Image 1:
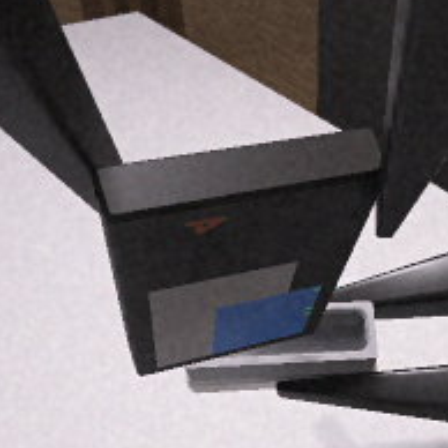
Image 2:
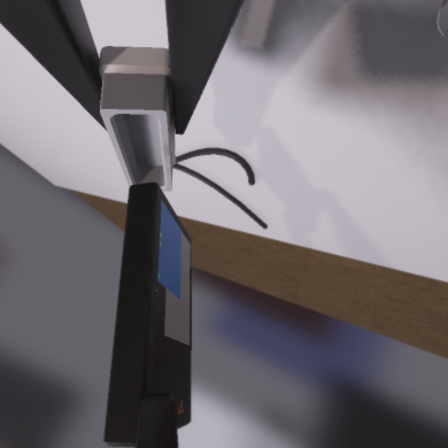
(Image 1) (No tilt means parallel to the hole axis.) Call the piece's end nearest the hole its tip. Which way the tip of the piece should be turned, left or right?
It should be turned to the right.
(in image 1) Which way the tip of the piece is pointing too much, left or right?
It points too much to the left.
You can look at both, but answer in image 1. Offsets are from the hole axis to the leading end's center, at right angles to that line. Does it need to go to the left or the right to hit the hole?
right
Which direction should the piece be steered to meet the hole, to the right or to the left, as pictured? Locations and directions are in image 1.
It should be steered to the right.
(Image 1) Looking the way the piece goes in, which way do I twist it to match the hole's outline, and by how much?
Clockwise, 15°
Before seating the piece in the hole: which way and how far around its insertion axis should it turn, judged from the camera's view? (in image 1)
clockwise 15°
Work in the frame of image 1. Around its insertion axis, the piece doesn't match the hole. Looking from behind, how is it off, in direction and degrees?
Counter-clockwise by 15°
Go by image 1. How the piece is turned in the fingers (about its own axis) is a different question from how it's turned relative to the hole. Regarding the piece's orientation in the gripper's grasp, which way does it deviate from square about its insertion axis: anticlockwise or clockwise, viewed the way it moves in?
Anticlockwise
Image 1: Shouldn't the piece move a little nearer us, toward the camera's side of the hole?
No
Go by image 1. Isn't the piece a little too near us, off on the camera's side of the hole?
Yes
